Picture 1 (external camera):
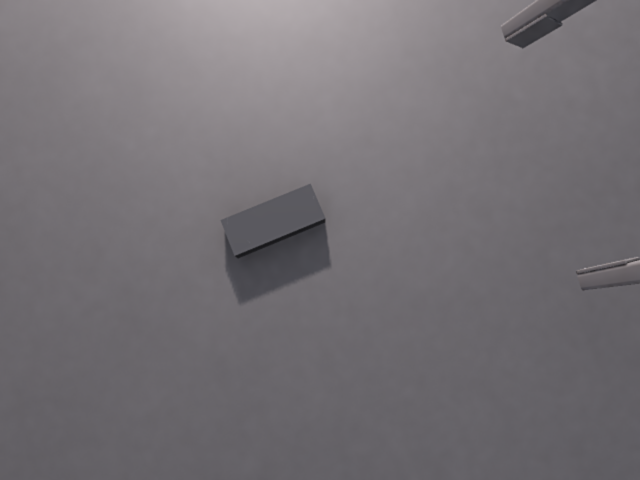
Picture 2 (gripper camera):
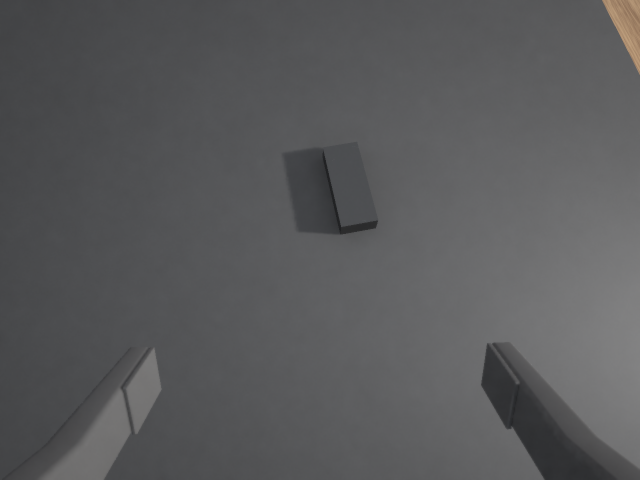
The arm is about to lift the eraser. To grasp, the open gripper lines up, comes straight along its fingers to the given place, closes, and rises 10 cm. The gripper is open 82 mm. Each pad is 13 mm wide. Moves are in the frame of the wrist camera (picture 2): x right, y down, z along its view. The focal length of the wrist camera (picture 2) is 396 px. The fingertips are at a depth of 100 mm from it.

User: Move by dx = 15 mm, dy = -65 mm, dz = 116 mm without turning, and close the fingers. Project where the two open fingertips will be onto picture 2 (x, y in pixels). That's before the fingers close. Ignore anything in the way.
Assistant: (272, 180) and (422, 178)

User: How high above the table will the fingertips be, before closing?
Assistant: 12 mm

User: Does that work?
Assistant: Yes.

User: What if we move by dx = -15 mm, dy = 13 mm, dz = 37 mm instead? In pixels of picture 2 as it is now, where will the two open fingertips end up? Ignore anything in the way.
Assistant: (158, 371) and (396, 367)

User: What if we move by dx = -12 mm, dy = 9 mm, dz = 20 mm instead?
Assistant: (145, 375) and (416, 371)
